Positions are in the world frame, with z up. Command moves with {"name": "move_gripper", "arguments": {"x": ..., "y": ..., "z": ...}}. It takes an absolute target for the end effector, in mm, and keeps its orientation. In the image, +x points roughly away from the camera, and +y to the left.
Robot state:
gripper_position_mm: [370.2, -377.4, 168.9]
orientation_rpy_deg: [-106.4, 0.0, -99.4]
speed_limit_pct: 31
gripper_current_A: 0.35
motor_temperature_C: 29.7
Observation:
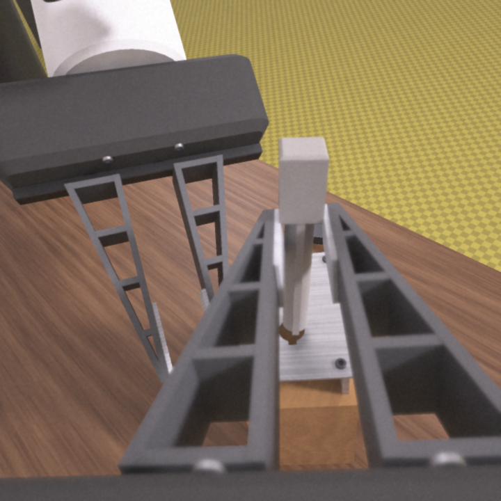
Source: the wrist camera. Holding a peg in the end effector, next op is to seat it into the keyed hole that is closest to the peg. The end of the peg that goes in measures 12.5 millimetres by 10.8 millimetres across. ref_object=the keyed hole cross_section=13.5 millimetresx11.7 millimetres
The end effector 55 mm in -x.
{"name": "move_gripper", "arguments": {"x": 315.2, "y": -377.4, "z": 168.9}}
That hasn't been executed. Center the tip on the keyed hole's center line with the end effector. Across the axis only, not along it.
{"name": "move_gripper", "arguments": {"x": 370.5, "y": -375.6, "z": 168.9}}
